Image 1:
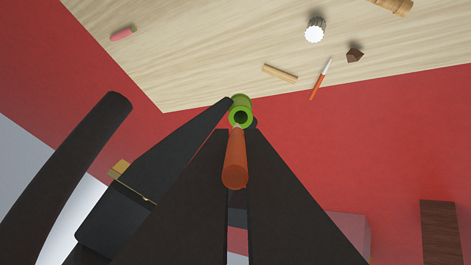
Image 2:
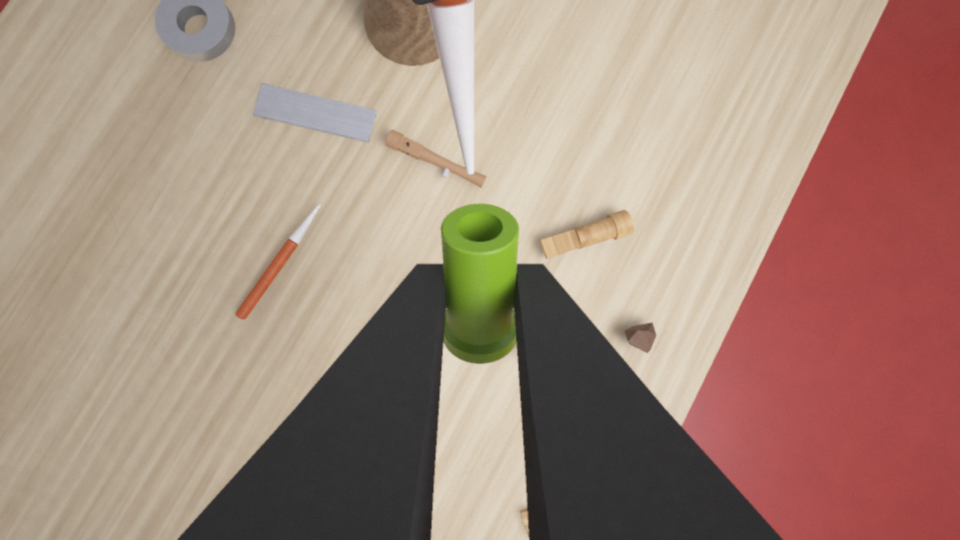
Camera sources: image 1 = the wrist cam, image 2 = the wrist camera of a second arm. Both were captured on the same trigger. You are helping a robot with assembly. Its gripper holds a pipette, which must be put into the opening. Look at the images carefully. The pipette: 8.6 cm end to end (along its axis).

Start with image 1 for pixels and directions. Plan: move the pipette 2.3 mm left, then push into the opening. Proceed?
Not yet. That move goes the wrong way. Tilt the pipette's rear end 7 deg farther from the camera, pivoting on its tip. Move the pipette 2.3 mm right. Then guide it straight in.
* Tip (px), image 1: (237, 124)
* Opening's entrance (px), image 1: (240, 117)
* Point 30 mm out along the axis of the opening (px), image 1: (241, 132)
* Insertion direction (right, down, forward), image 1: [0.00, -0.33, 0.94]
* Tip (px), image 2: (470, 172)
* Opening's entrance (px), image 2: (480, 226)
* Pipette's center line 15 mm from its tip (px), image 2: (460, 91)
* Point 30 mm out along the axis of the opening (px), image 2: (480, 85)
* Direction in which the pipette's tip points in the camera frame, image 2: [0.09, 0.76, 0.64]
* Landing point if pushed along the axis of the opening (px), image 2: (471, 231)
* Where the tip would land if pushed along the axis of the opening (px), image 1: (237, 117)
